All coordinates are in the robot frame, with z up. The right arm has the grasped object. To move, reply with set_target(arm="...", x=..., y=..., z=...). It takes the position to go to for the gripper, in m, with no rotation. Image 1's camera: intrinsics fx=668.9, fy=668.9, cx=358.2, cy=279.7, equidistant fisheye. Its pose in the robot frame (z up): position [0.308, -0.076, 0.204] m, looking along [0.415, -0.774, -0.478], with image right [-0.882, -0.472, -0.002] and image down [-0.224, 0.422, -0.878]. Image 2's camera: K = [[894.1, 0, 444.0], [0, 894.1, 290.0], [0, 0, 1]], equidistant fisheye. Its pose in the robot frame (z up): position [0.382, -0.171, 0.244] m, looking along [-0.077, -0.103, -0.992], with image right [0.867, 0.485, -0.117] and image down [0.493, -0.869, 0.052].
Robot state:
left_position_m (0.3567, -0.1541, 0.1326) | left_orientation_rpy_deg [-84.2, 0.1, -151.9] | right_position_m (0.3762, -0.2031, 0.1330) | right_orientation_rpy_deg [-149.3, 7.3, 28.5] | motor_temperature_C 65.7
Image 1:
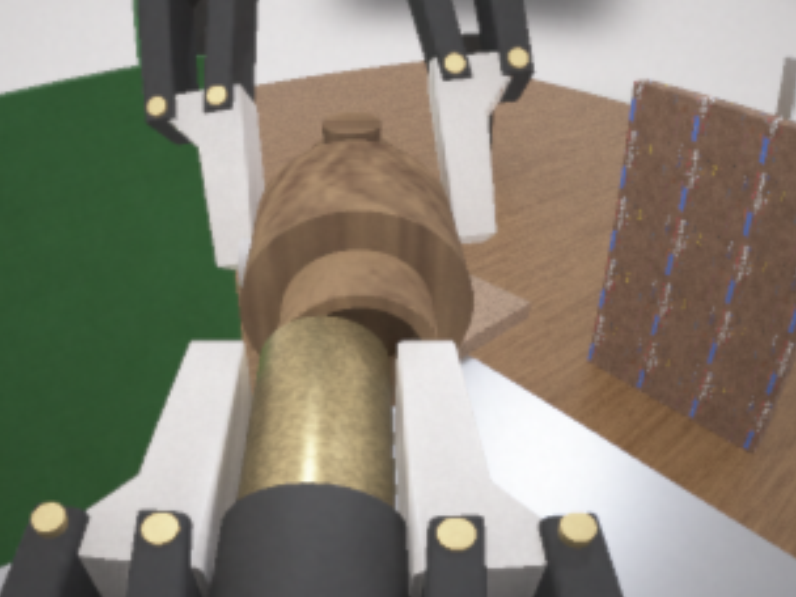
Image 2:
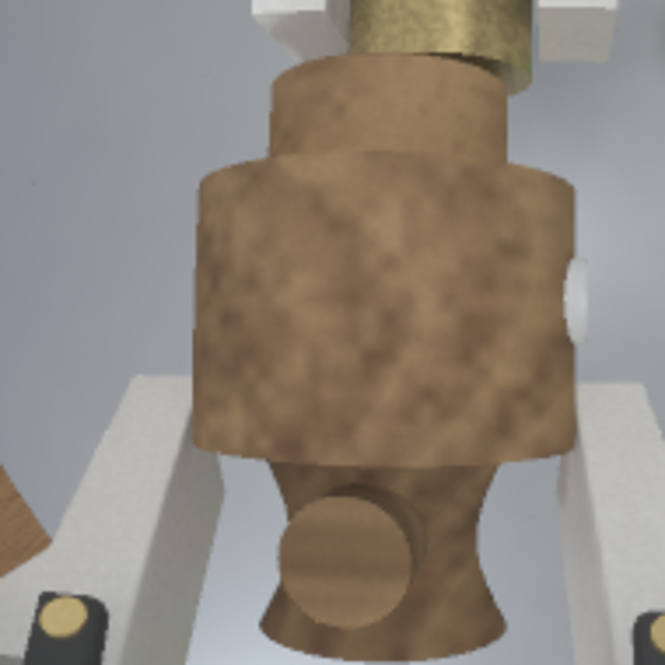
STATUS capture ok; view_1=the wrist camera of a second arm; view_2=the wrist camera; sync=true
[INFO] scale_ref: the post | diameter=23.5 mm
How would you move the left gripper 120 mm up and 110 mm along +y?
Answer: set_target(arm="left", x=0.3567, y=-0.0441, z=0.2526)
